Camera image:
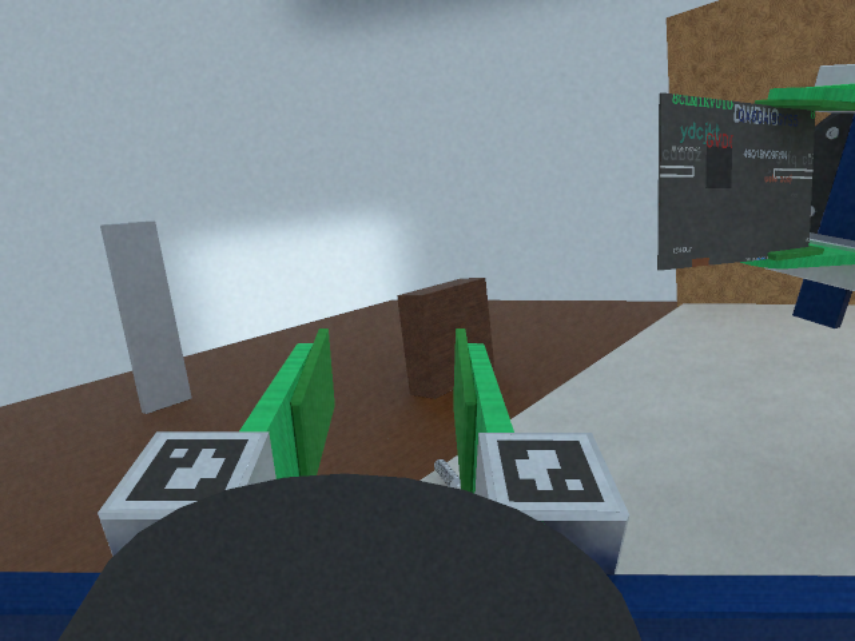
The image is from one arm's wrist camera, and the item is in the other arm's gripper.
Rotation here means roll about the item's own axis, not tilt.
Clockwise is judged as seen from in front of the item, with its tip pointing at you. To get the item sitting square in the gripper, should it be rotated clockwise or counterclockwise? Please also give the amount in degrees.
Clockwise, 14°
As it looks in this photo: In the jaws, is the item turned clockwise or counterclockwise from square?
Counterclockwise
